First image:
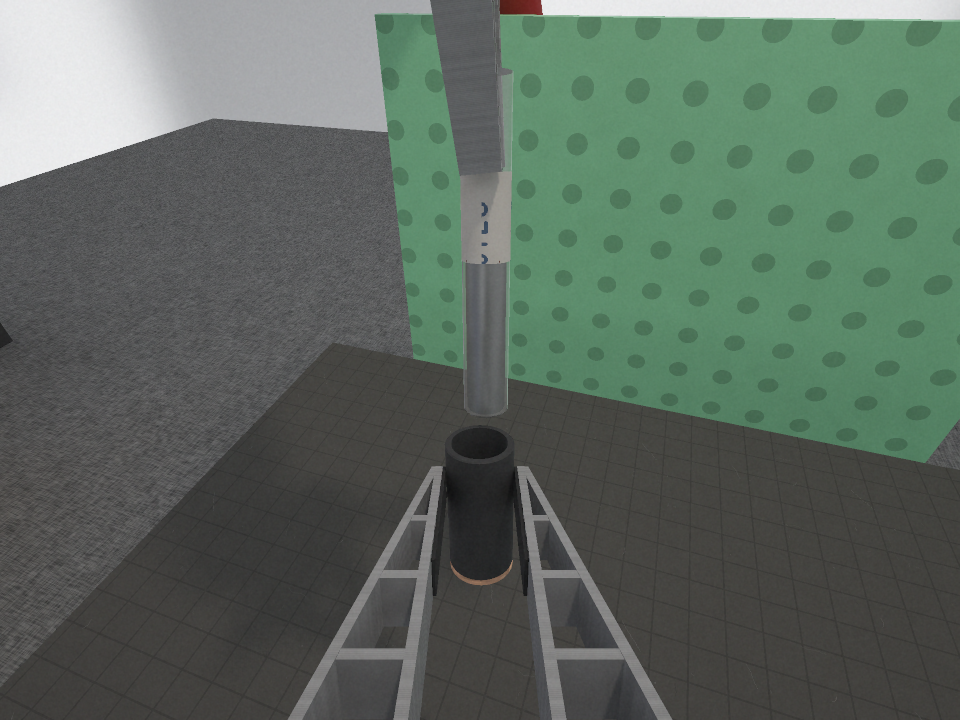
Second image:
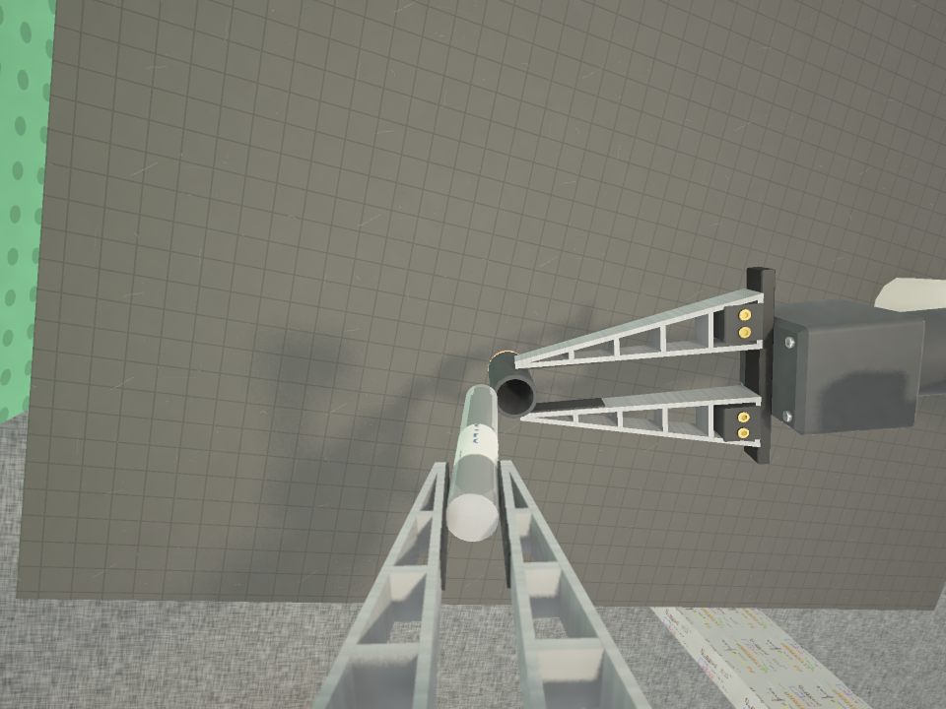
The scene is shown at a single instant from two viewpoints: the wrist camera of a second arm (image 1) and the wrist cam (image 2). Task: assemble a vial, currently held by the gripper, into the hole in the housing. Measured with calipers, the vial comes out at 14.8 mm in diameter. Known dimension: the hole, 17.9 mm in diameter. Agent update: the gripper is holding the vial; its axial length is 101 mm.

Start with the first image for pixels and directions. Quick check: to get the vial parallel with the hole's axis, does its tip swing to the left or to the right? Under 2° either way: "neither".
neither

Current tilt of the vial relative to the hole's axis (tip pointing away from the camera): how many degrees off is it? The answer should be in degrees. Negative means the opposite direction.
-3

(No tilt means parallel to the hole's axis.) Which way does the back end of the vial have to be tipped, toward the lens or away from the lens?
Toward the lens

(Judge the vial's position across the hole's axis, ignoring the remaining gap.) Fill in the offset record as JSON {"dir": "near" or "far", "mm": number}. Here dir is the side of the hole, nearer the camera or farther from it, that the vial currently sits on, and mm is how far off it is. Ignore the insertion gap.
{"dir": "far", "mm": 16}

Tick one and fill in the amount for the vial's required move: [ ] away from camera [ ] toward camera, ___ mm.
Toward camera, 16 mm
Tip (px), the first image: (485, 409)
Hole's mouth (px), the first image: (479, 442)
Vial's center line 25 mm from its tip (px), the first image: (485, 339)
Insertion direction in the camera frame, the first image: [0.01, 0.92, 0.40]
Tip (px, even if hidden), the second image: (481, 398)
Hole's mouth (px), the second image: (514, 397)
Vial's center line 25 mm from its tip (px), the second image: (480, 417)
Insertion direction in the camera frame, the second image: [-0.01, -0.24, 0.97]
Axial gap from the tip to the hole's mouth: 3 mm
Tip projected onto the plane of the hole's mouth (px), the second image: (481, 396)
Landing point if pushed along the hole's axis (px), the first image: (485, 417)

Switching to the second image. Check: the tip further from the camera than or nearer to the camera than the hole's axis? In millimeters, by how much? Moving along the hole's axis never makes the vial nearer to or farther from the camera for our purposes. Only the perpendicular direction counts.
3 mm nearer

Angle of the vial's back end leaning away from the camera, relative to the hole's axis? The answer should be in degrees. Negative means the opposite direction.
-1

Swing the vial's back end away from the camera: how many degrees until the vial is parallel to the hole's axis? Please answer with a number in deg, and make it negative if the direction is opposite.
1

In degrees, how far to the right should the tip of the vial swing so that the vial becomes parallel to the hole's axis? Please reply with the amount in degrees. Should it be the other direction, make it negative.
-3
